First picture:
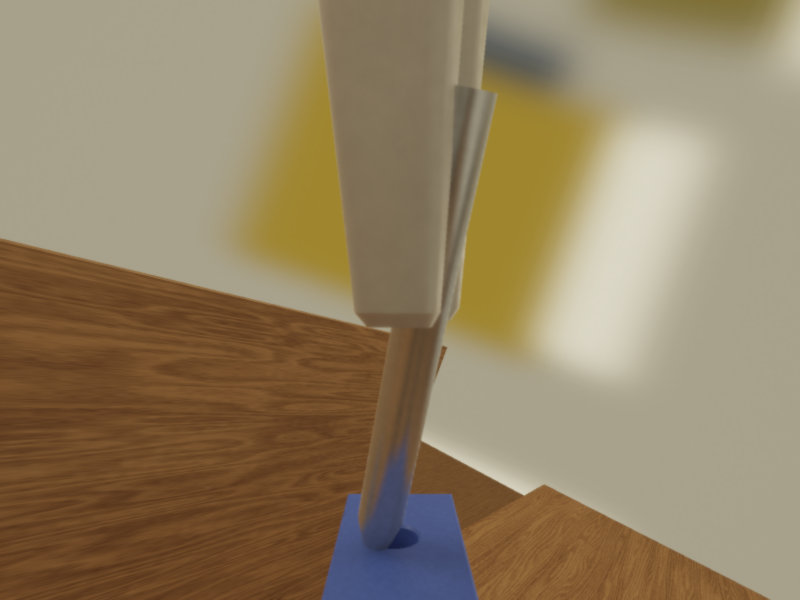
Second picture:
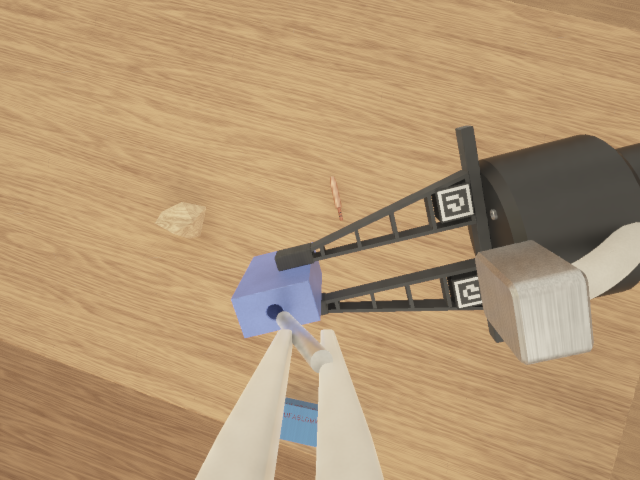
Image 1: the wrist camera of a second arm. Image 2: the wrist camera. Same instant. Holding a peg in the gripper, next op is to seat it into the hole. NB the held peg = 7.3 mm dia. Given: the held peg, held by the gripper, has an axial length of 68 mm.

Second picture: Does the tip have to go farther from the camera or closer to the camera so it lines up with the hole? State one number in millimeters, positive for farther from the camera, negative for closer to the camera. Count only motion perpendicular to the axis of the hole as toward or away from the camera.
-1
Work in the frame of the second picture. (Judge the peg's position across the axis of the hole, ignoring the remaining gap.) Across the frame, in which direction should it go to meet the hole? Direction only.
left
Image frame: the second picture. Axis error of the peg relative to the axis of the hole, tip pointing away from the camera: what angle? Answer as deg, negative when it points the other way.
18
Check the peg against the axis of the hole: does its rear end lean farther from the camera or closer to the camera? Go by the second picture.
Closer
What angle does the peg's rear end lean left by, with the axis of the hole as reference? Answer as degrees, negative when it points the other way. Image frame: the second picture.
-12
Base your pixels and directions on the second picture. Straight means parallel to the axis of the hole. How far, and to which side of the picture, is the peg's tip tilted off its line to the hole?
12° to the left
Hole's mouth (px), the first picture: (394,535)
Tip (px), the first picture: (376,537)
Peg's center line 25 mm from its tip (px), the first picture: (402,406)
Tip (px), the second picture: (282,317)
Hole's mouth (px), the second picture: (275,312)
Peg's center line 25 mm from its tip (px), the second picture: (293,329)
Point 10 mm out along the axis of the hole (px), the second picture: (272,322)
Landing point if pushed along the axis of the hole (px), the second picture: (282,316)
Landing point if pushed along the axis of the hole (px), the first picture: (376,544)
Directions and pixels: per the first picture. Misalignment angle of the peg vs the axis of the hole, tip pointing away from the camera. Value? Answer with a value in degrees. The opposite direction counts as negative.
20
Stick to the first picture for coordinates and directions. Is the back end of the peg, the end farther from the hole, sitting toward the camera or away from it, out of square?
Toward the camera
